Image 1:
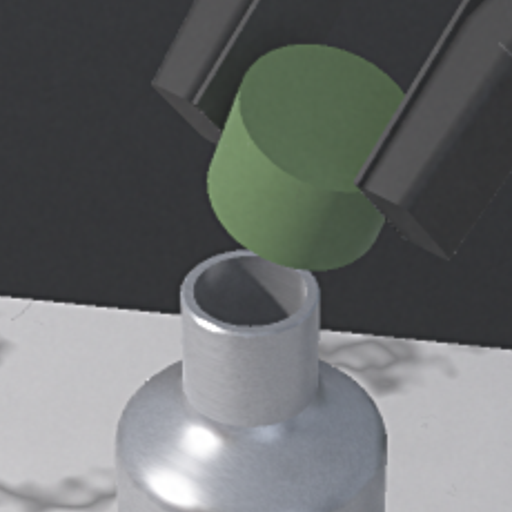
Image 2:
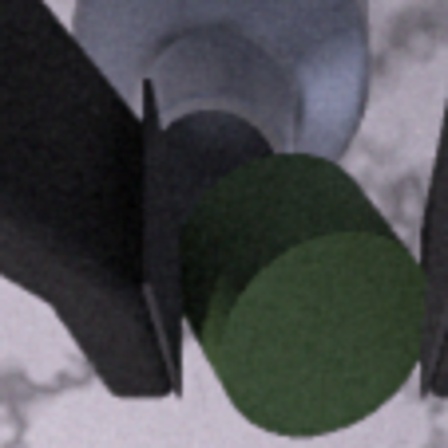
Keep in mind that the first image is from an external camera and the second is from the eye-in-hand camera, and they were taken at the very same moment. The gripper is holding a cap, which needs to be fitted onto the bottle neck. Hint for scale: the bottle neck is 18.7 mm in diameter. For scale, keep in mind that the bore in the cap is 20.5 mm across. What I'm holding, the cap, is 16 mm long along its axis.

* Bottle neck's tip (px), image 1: (250, 290)
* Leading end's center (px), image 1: (294, 199)
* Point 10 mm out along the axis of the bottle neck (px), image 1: (249, 229)
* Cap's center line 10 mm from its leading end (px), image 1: (316, 148)
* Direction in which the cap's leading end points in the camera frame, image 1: [-0.28, 0.46, 0.84]
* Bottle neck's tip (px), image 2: (213, 176)
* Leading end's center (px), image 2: (274, 259)
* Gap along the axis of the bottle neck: 18 mm
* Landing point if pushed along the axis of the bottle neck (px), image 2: (276, 173)
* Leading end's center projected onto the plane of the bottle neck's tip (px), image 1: (293, 311)
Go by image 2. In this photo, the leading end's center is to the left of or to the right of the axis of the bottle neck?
Right
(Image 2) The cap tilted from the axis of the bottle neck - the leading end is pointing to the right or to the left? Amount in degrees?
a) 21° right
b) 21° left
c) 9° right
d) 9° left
b
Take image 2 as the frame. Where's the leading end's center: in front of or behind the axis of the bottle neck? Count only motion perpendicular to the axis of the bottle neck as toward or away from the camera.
In front
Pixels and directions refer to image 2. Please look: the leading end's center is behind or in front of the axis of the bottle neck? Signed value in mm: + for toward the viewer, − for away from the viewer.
+1
